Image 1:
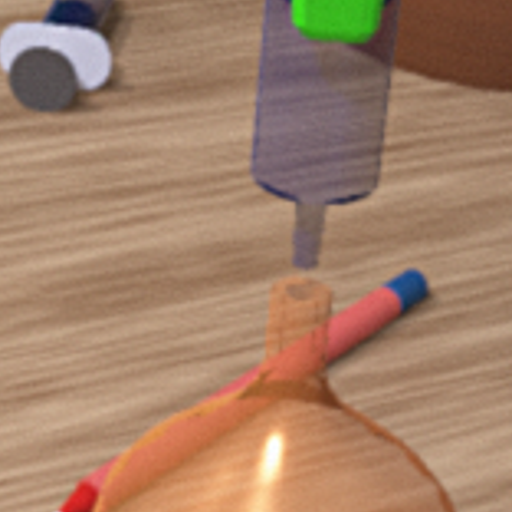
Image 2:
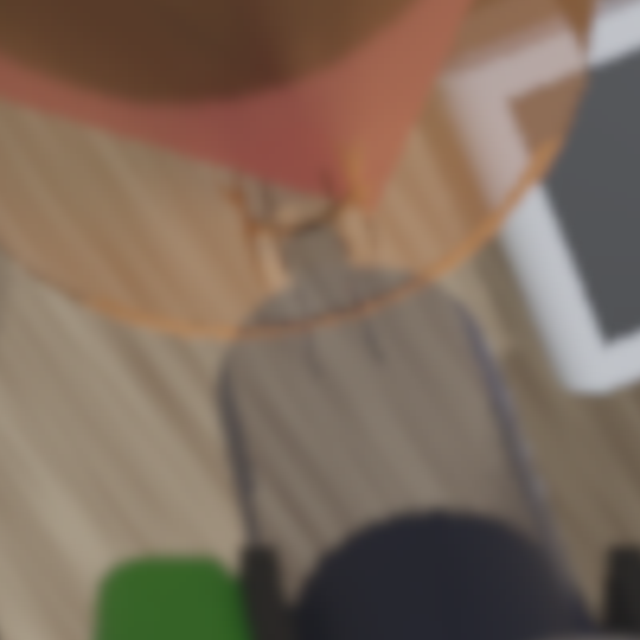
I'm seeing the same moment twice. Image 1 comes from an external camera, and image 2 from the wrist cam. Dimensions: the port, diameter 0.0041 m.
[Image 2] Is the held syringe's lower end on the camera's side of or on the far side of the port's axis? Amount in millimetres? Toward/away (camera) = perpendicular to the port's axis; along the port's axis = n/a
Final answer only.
0.0 mm
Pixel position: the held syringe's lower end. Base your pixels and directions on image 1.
[305, 263]
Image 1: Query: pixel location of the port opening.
[302, 292]
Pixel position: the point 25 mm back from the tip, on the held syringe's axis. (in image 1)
[325, 71]
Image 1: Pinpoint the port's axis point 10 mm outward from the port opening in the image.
[309, 217]
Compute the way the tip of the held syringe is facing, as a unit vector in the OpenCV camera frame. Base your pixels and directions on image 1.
[-0.06, 0.89, 0.46]
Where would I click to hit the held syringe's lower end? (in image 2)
[323, 286]
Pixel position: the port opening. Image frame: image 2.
[315, 255]
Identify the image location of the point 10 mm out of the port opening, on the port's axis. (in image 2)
[338, 338]
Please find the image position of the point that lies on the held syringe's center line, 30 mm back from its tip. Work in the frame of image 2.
[410, 572]
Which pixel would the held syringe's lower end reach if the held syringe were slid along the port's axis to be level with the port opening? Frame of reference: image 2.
[314, 255]
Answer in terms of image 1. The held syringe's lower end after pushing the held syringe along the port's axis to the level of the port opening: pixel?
[302, 291]
